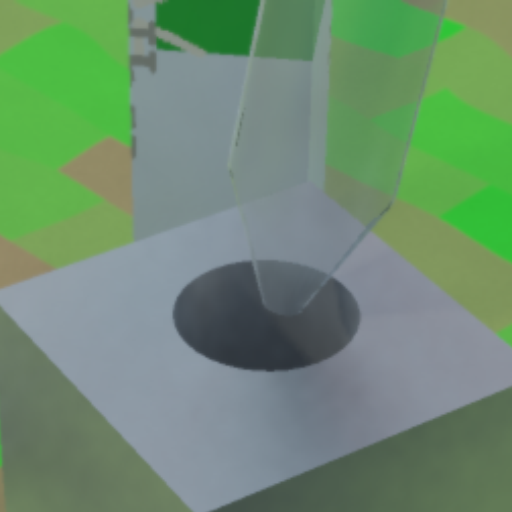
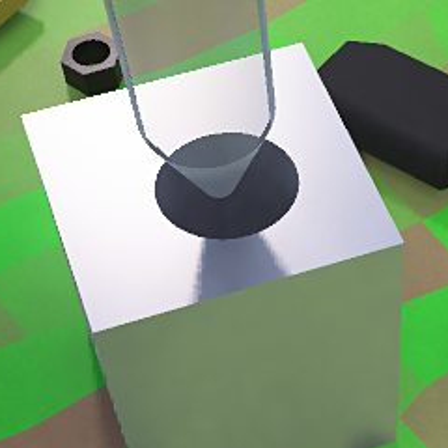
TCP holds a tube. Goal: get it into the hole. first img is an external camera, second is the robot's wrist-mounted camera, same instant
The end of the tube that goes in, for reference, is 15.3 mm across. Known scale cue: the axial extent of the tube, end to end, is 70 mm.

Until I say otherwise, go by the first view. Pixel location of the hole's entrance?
(266,313)
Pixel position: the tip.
(282,303)
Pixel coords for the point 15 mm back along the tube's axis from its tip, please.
(315,164)
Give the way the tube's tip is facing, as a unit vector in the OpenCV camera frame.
[-0.17, 0.77, 0.62]
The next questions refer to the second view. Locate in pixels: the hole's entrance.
(226,184)
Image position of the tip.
(219,184)
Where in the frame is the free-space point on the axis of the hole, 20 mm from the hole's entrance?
(208,47)
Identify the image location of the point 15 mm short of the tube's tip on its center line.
(204,101)
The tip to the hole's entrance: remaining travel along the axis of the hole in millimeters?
1.4 mm
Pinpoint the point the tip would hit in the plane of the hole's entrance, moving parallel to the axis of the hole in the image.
(220,192)
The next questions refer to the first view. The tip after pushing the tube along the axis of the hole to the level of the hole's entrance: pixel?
(282,316)
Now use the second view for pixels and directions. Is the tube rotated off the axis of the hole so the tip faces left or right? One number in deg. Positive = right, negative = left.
1.4
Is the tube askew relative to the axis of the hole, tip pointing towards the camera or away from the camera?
away
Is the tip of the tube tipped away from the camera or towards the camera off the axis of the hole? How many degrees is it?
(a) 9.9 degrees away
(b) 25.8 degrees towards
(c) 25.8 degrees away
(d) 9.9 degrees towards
a
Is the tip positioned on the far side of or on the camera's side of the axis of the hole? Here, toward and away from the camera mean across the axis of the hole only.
camera's side
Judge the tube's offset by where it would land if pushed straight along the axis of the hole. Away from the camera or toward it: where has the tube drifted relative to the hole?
Toward it
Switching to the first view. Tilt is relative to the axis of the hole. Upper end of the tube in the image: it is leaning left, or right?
right
